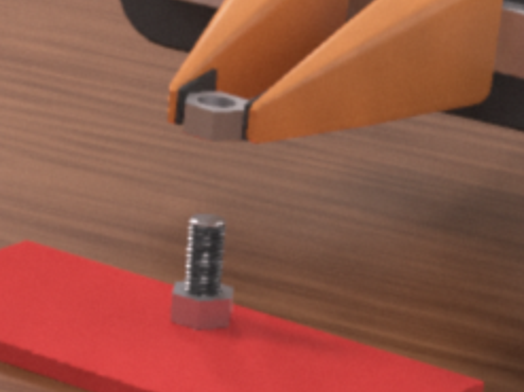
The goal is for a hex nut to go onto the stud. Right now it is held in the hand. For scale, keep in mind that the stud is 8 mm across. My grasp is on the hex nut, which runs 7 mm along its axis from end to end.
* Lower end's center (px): [214, 132]
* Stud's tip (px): [208, 218]
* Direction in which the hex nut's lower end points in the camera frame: [-0.12, 0.90, 0.42]
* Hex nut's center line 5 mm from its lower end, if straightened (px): [215, 109]
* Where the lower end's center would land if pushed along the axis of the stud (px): [207, 219]
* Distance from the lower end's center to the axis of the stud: 0.1 mm
